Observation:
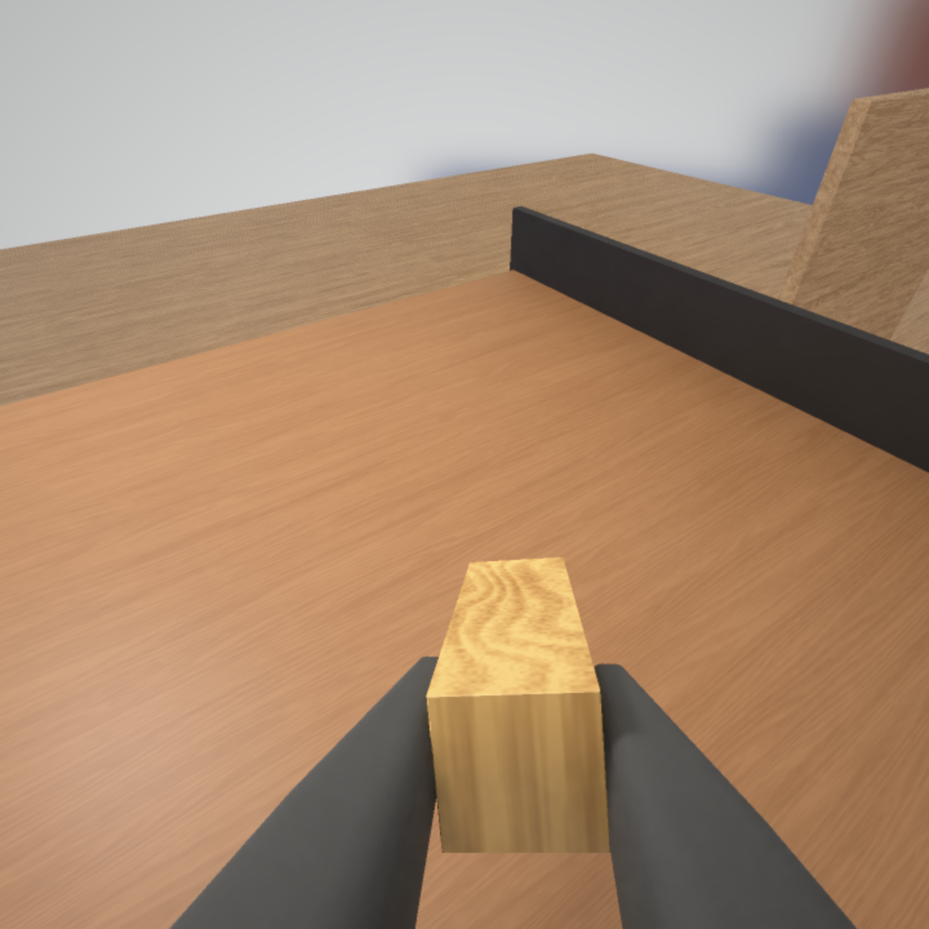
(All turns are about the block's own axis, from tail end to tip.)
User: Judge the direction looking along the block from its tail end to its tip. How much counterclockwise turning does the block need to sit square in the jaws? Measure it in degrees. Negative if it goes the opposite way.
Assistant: -5
